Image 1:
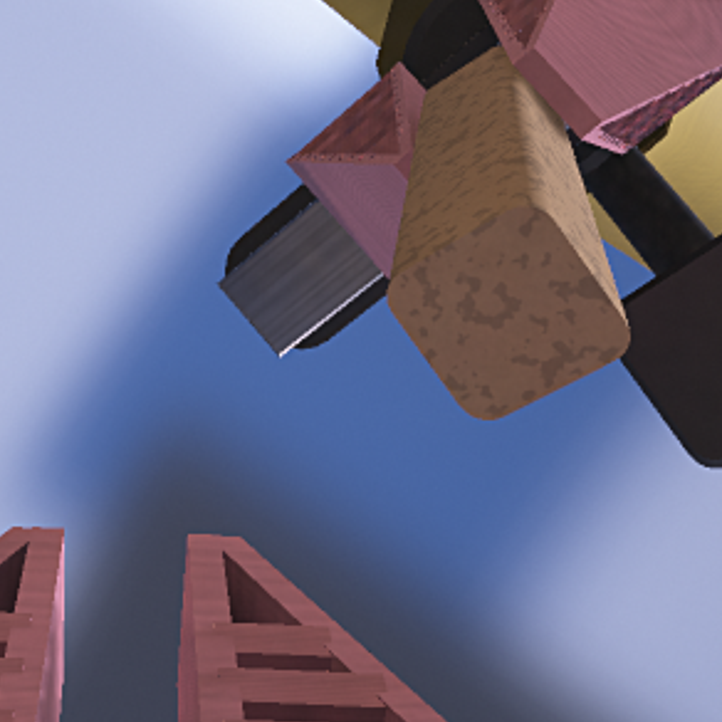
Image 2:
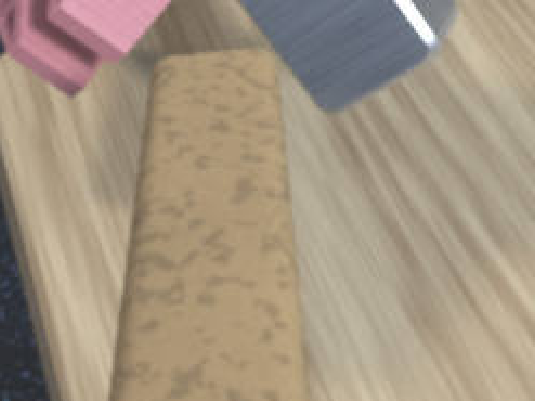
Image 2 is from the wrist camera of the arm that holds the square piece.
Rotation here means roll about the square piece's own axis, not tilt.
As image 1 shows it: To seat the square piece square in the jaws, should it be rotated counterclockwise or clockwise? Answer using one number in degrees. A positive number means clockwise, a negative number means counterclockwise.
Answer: -7.5
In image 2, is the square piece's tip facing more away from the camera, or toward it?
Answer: Away
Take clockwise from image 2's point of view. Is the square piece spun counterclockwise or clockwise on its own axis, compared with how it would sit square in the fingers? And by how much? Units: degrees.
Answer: Counterclockwise, 7.5°
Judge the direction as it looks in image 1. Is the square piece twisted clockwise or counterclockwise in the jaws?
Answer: Clockwise
